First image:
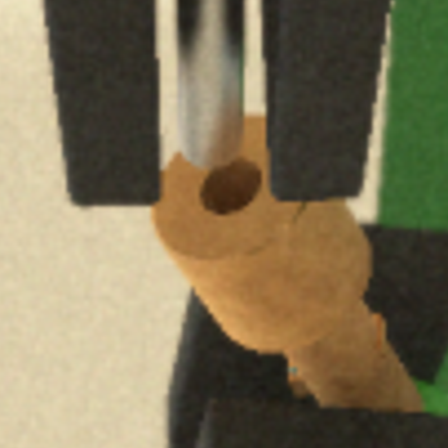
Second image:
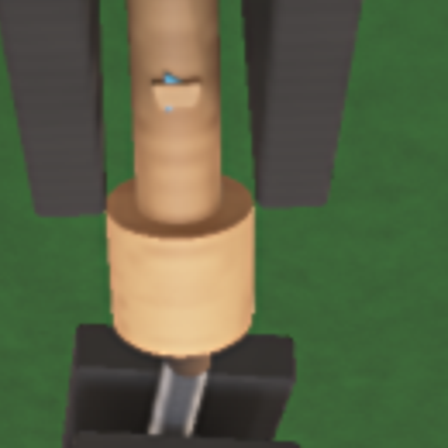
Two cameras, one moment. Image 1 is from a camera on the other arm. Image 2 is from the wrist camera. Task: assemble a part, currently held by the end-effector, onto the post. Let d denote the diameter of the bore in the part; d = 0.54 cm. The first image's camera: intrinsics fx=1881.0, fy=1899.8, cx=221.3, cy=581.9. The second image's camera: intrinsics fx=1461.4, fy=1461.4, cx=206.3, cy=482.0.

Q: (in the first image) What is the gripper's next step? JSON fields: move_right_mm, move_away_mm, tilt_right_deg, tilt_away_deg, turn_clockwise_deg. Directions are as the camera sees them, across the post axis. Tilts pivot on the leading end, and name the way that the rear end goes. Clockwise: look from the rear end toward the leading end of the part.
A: {"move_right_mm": -1.7, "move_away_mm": 1.1, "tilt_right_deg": -24, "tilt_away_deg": 8, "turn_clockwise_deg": 0}
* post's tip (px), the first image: [210, 140]
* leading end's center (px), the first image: [230, 186]
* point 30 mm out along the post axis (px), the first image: [210, 318]
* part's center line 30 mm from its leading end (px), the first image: [355, 376]
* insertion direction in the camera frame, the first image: [0.01, -0.33, -0.95]
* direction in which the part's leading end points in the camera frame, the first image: [-0.39, -0.42, -0.82]
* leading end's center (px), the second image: [182, 318]
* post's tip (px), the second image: [187, 357]
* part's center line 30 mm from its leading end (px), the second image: [174, 40]
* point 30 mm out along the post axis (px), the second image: [232, 175]
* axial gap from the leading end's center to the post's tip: 4.9 mm
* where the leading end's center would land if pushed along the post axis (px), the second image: [177, 344]
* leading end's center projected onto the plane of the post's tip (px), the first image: [231, 153]

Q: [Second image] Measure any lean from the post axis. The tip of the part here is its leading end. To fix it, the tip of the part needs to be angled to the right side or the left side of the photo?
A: It needs to be angled to the left side.

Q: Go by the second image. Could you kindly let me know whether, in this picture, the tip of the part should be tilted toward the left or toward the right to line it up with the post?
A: The tip should be tilted toward the left.
